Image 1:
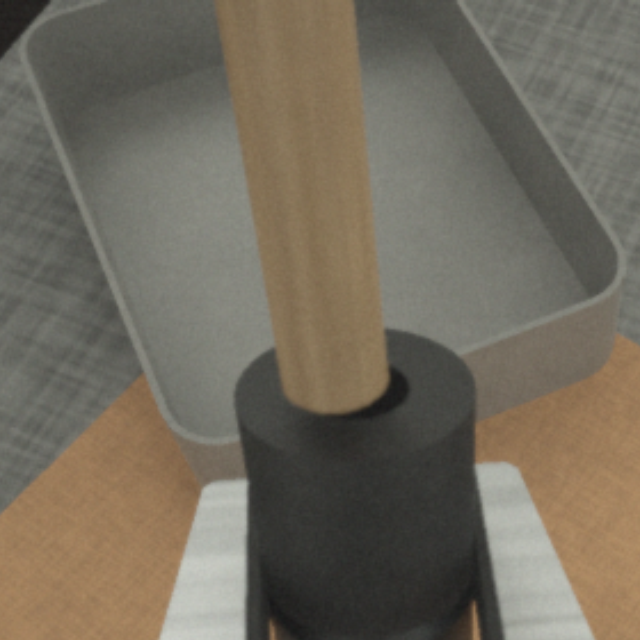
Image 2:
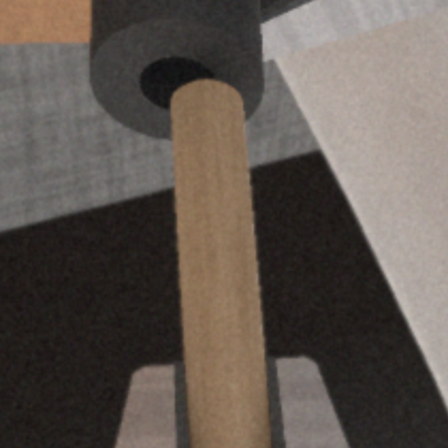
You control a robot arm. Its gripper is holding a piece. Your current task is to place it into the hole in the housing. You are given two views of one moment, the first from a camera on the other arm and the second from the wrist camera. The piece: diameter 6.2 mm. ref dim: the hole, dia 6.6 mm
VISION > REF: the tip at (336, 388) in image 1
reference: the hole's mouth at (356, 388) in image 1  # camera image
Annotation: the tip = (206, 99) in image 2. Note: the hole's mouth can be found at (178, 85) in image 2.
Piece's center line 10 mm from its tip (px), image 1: (315, 230)
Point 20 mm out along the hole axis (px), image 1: (329, 41)
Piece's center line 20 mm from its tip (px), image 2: (221, 307)
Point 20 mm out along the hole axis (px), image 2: (182, 288)
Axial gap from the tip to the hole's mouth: 1 mm
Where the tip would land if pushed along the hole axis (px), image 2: (206, 86)
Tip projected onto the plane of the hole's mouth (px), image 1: (338, 408)
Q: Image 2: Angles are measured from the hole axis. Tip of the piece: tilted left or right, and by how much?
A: Left by 1.9°
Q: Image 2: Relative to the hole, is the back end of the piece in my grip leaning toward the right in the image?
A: Yes
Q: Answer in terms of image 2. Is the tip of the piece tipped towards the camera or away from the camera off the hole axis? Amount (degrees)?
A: 1.2° towards
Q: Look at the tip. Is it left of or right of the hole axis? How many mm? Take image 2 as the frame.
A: 2 mm right
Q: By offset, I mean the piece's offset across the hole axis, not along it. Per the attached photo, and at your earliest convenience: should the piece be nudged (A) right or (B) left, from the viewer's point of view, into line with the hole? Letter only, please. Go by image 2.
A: B
